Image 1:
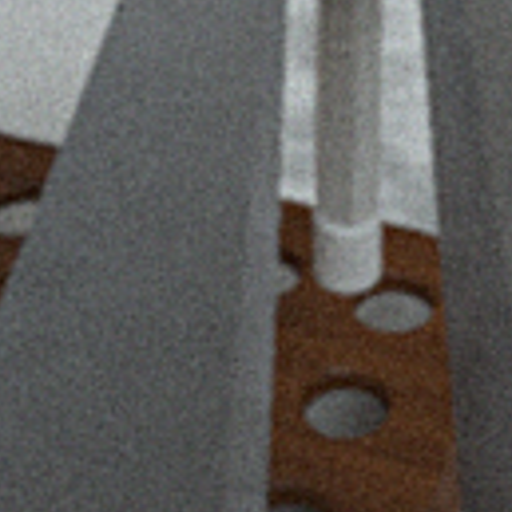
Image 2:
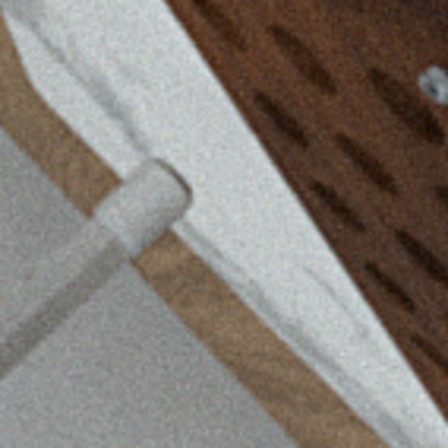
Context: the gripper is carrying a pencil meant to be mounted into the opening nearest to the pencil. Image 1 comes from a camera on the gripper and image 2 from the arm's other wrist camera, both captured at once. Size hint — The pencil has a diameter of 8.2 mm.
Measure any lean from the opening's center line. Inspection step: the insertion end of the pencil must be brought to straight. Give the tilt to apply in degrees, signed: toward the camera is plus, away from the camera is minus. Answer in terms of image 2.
3°
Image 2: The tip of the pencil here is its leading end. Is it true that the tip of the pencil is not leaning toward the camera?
Yes
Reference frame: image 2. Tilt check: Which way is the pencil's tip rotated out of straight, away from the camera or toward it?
The tip is rotated 3° away from the camera.
